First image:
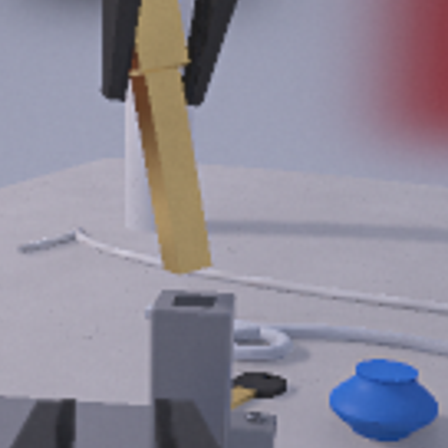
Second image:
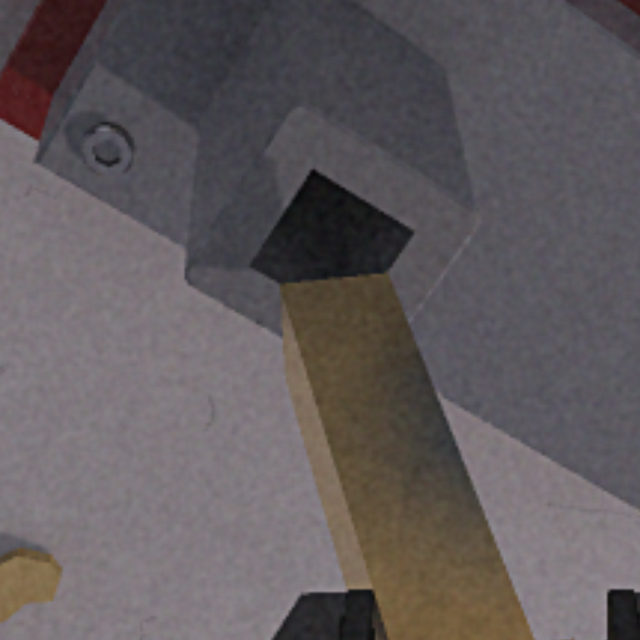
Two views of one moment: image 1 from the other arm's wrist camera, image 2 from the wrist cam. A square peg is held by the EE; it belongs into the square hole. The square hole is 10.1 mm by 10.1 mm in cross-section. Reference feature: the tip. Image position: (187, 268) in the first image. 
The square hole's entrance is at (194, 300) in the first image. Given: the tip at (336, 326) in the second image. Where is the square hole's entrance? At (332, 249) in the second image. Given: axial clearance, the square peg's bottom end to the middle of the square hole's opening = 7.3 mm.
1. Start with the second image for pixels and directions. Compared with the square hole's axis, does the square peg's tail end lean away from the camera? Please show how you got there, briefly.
Tip at (336, 326)
30 mm back along its center line: (411, 546)
If it were straight, that would be at (346, 517)
The difference has a component of 35.0 px away from the camera
At about 12.32 px/mm, that's 35.0 / 12.32 = 2.8 mm
Its tail end leans asin(2.8 / 30) = 5° that way, so its tip points towards the camera
Answer: yes

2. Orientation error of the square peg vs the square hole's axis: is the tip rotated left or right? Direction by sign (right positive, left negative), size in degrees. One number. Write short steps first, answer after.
Tip at (336, 326)
30 mm back along its center line: (411, 546)
If it were straight, that would be at (346, 517)
The difference has a component of 63.7 px right
At about 14.48 px/mm, that's 63.7 / 14.48 = 4.4 mm
Its tail end leans asin(4.4 / 30) = 8° that way, so its tip points left
Answer: -8

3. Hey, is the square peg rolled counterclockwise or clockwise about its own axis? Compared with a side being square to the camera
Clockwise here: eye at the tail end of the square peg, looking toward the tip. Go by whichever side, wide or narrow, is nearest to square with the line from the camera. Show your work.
Across its tip, its midline runs from (282, 332) to (389, 320)
Square to the camera, that would run from (284, 344) to (387, 309)
So it's rolled about 14° clockwise
Answer: clockwise

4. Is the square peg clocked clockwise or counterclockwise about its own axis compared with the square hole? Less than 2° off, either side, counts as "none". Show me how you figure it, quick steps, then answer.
Across its tip, its midline runs from (282, 332) to (389, 320)
Matched to the square hole, that would run from (290, 304) to (380, 348)
So it's rolled about 35° counterclockwise
Answer: counterclockwise

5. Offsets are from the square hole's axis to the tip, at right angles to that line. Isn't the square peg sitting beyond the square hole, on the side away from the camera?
Yes

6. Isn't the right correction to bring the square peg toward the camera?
Yes
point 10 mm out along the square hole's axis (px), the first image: (194, 260)
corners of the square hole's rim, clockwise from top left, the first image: (176, 294), (217, 296), (212, 307), (170, 305)
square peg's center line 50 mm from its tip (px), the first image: (152, 63)
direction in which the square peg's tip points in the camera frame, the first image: [0.18, 0.91, 0.36]
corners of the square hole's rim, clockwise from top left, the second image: (312, 168), (415, 231), (350, 325), (248, 266)
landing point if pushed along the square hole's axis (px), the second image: (334, 289)
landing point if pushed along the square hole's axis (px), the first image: (187, 297)

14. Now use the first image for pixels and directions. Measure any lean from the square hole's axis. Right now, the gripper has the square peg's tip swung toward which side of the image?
Right

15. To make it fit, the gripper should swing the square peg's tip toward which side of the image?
Left
